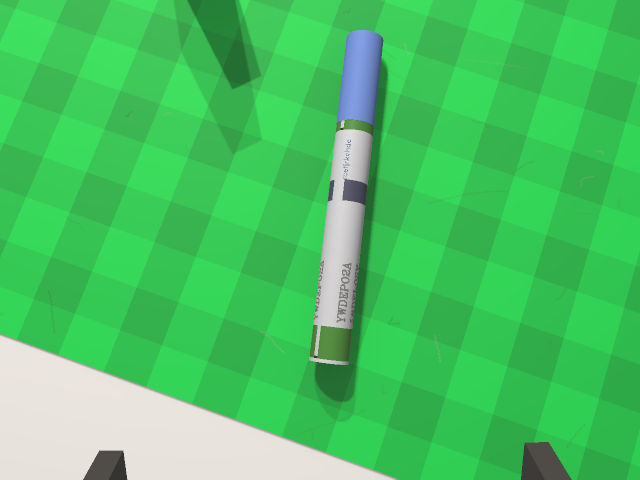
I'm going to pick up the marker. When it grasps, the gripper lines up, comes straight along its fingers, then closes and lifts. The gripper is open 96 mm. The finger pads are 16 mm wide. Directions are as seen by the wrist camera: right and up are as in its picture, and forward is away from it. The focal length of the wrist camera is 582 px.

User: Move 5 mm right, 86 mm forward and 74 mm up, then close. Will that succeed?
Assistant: No

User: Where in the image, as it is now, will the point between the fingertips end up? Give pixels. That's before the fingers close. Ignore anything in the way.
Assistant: (334, 197)

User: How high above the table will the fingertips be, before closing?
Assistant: 24 mm
